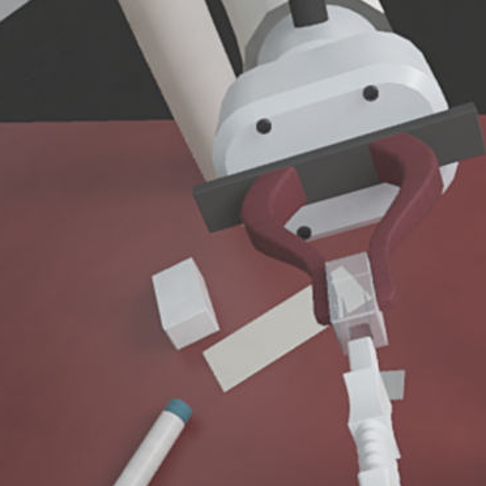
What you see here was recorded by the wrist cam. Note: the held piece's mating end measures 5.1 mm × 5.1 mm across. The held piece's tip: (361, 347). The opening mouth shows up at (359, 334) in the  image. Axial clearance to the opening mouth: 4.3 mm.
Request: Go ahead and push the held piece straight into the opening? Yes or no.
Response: Yes. It's lined up and straight, so guide it straight in.

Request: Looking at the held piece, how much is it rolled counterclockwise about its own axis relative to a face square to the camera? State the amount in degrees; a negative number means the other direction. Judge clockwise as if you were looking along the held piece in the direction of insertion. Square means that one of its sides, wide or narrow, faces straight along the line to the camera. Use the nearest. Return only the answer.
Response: +10
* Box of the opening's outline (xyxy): [344, 322, 374, 346]
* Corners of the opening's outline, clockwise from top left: (344, 328), (368, 322), (374, 340), (351, 346)
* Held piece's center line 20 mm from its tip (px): (371, 417)
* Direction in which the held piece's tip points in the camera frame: [0.02, -0.46, 0.89]
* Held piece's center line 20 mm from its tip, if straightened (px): (371, 417)
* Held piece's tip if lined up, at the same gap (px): (361, 347)
